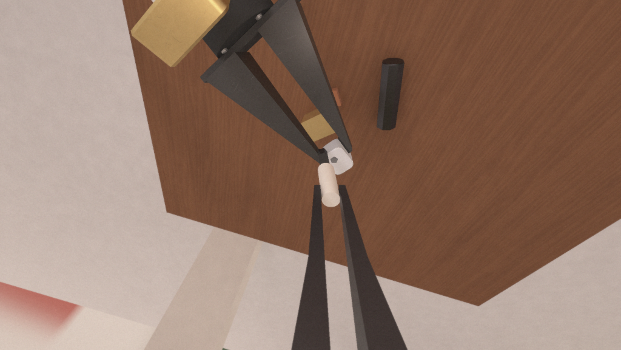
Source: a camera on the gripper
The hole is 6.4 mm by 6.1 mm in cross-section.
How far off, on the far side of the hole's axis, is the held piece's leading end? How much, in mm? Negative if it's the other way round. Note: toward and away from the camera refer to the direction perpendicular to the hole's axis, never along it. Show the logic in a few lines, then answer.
Tip at [322, 150], hole at [334, 160]
Gap along the axis ≈ 2.7 mm
Pushed straight in, it lands at [322, 149]
Its miss has a component of 11.9 px closer to the camera
Scale that way ≈ 1.1 px/mm
Offset = 11.9 / 1.1 = 10.8 mm
Answer: -10.8
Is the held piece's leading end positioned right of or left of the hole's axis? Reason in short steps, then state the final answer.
Tip at [322, 150], hole at [334, 160]
Gap along the axis ≈ 2.7 mm
Pushed straight in, it lands at [322, 149]
Its miss has a component of 10.1 px left
Scale that way ≈ 1.26 px/mm
Offset = 10.1 / 1.26 = 8.0 mm
Answer: Left
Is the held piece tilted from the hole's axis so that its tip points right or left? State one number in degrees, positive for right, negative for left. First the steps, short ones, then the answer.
Tip at [322, 150]
50 mm back along its center line: [330, 195]
If it were straight, that would be at [325, 189]
The difference has a component of 3.7 px right
At about 1.59 px/mm, that's 3.7 / 1.59 = 2.3 mm
Its rear end leans asin(2.3 / 50) = 3° that way, so its tip points left
Answer: -3
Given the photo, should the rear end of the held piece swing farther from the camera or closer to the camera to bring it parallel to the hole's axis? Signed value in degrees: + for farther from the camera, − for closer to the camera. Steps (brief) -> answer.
If it were straight, the held piece would be seen about 29° from end-on
It's seen about 35° from end-on
Its rear end leans 35 - 29 = 6° farther from the camera, so its tip points closer to the camera
Answer: -6
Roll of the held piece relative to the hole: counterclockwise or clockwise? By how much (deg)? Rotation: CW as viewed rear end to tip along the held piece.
Hard to tell from this view: somewhere between 28° clockwise and 8° counterclockwise. I'd look again from closer, or from another side.
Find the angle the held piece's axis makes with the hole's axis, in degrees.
7
